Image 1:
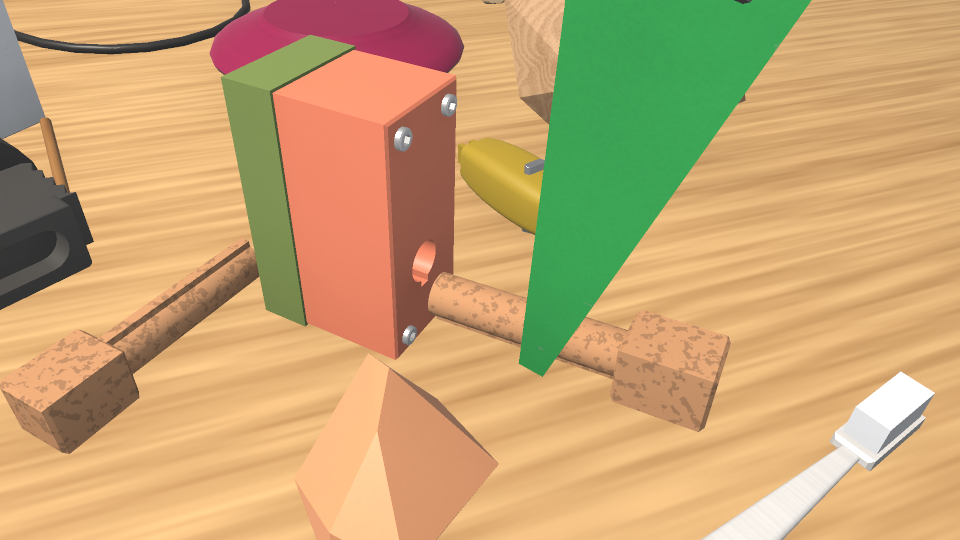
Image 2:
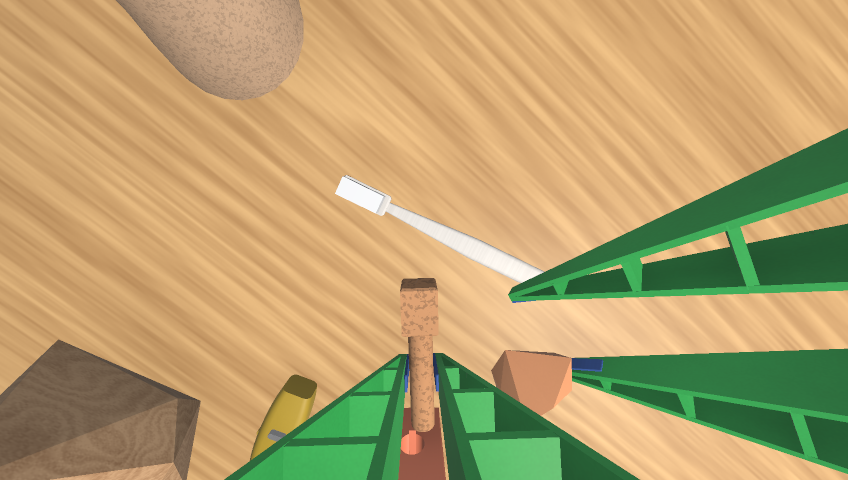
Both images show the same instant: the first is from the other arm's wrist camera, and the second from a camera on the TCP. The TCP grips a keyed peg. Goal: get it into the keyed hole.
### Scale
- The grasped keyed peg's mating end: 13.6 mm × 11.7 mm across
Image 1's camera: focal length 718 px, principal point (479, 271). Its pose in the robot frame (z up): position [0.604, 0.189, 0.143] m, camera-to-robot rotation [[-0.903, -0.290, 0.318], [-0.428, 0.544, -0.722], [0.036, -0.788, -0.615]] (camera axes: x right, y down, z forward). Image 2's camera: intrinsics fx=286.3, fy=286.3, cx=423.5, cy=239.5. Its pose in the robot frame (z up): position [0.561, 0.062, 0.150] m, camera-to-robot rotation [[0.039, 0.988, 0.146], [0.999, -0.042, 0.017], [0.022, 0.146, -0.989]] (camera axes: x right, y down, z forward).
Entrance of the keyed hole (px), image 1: (424, 260)
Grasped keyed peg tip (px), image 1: (438, 293)
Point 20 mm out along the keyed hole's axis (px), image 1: (490, 284)
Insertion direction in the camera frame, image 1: [-0.88, -0.31, 0.35]
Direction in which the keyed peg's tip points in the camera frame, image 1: [-0.90, -0.28, 0.34]
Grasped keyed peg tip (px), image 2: (422, 422)
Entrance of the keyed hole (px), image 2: (412, 443)
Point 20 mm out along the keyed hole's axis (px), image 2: (412, 406)
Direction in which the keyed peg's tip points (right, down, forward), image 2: [0.03, 0.99, 0.17]
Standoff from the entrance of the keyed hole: 8 mm
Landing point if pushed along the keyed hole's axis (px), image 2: (422, 436)
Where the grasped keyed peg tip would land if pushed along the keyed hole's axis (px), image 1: (414, 284)
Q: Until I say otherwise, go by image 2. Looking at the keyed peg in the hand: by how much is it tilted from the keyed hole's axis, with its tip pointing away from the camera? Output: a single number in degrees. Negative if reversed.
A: 1.2
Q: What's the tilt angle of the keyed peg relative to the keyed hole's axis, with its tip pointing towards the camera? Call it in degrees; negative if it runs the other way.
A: -1.2
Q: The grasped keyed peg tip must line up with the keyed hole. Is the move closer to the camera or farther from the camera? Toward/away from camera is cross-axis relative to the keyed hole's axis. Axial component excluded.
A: Closer
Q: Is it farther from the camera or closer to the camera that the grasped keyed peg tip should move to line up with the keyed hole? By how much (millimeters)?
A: Closer, 4 mm
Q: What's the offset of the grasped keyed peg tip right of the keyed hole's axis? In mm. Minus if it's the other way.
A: 5
